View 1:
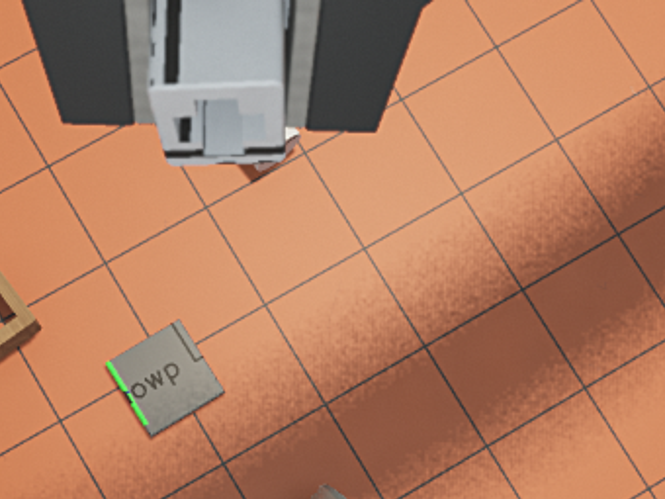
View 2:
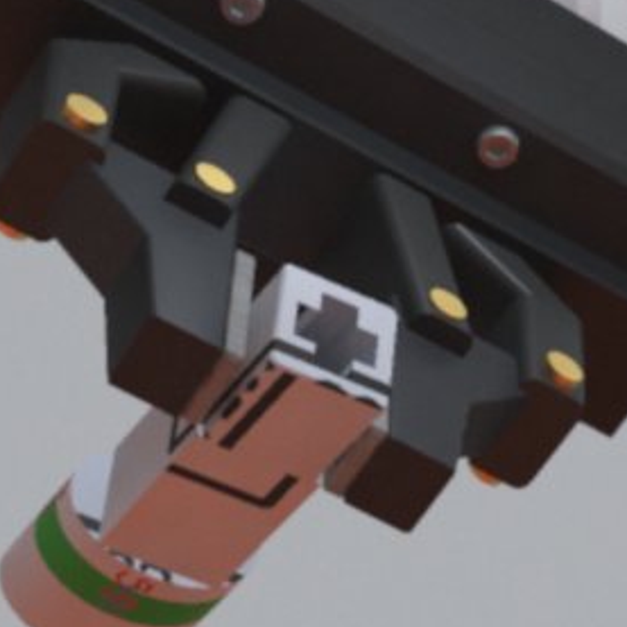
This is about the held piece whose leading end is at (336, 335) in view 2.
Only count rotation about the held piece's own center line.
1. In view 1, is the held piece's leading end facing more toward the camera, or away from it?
Toward
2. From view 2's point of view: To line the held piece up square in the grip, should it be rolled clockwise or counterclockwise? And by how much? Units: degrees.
Clockwise, 6°
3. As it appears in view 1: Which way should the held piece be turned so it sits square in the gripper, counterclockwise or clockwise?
Clockwise
